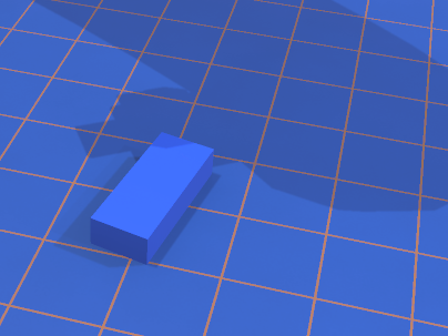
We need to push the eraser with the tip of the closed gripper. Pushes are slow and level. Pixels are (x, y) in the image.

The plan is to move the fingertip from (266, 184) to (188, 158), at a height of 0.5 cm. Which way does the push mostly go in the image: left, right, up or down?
left

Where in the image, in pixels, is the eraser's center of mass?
(154, 194)

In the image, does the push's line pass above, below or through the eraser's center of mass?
Above it

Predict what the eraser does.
It slides, and turns counterclockwise by about 35° (seen from above).
